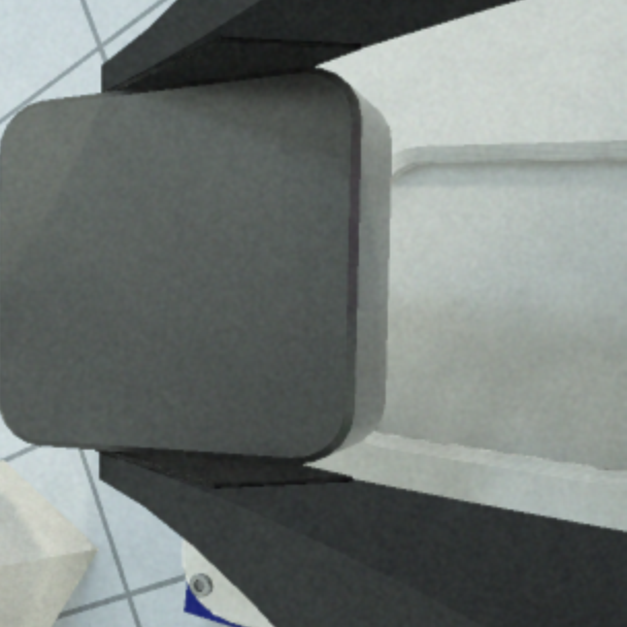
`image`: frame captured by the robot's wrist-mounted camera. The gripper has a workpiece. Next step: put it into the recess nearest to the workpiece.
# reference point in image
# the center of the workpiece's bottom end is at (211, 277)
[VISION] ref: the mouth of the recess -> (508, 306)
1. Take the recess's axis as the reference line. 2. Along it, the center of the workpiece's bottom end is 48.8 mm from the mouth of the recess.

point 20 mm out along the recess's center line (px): (464, 297)
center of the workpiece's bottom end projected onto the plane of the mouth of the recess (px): (357, 299)
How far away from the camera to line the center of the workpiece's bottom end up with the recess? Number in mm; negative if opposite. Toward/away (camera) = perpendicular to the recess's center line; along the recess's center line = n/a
-22.7
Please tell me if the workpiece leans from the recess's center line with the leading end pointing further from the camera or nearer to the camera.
further
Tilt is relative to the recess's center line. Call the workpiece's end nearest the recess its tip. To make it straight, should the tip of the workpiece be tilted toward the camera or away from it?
The tip should be tilted 11° toward the camera.
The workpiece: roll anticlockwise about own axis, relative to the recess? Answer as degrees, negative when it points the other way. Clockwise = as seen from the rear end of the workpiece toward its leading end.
5
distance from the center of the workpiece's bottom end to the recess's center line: 22.9 mm
